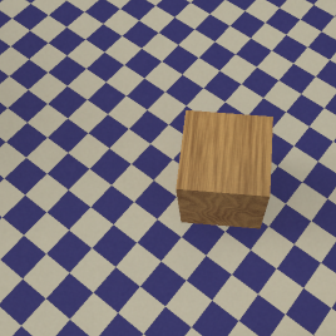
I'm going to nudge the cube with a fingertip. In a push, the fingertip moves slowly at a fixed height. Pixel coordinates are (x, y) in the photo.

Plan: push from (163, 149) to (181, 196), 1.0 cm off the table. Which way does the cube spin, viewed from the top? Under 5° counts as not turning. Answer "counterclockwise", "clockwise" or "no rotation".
counterclockwise
